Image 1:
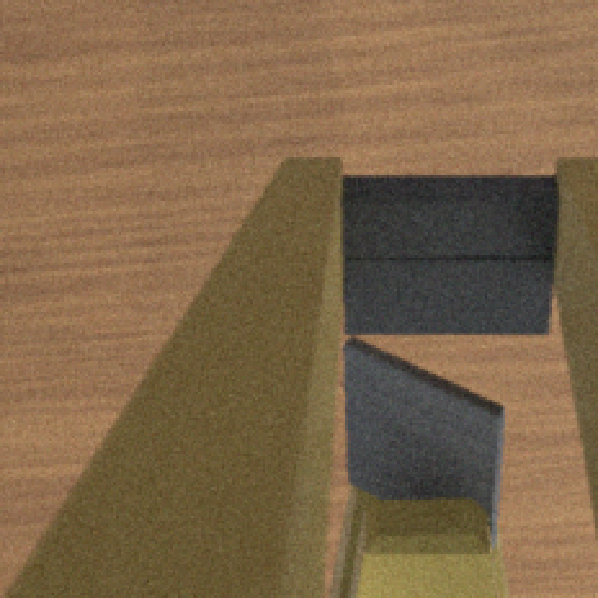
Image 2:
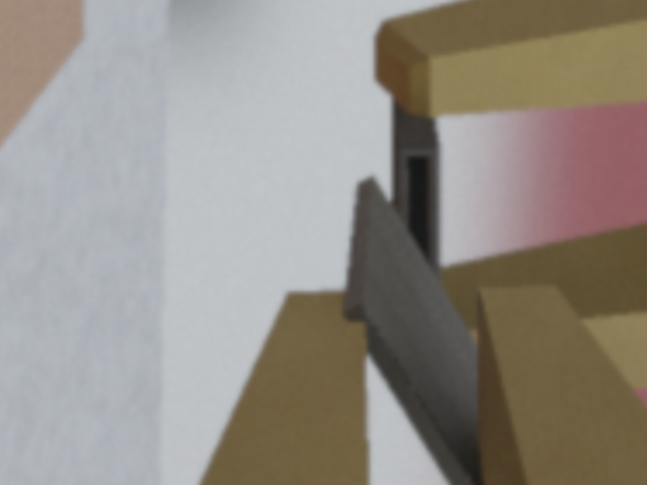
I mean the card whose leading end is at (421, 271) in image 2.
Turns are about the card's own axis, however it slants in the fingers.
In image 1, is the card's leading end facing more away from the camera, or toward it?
toward

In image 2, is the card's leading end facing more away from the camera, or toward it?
away

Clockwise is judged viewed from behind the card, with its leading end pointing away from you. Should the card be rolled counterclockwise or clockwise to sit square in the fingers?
clockwise
